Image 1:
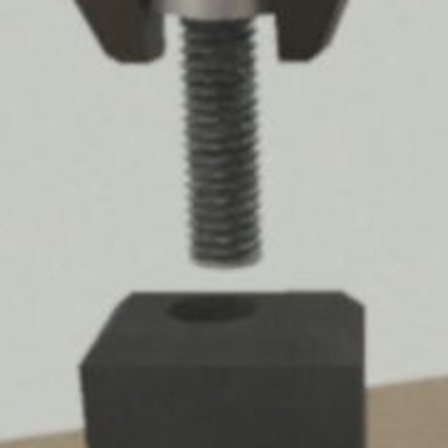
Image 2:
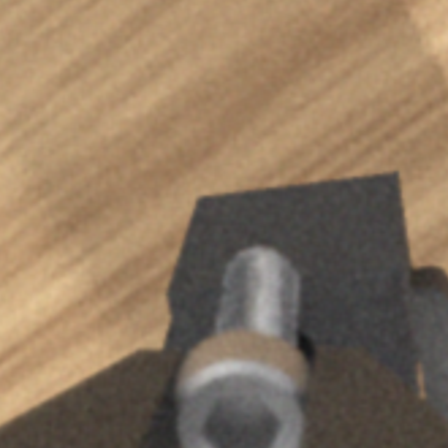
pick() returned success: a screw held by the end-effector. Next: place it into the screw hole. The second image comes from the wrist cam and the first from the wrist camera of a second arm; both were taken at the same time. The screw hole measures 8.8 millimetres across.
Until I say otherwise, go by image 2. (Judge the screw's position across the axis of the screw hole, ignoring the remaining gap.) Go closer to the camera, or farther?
Farther.
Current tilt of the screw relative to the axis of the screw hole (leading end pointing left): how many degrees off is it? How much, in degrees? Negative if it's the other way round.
1
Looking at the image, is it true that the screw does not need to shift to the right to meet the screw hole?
No
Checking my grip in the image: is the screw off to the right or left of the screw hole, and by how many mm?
Left, 3.0 mm
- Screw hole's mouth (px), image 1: [212, 308]
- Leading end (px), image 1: [225, 259]
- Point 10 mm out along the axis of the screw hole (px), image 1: [206, 204]
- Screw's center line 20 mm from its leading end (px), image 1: [219, 56]
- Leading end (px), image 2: [261, 281]
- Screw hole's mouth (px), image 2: [277, 359]
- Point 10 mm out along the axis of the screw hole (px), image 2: [270, 404]
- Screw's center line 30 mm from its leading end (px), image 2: [242, 424]
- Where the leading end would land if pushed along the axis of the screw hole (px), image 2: [263, 273]
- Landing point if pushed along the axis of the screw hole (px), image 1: [226, 279]
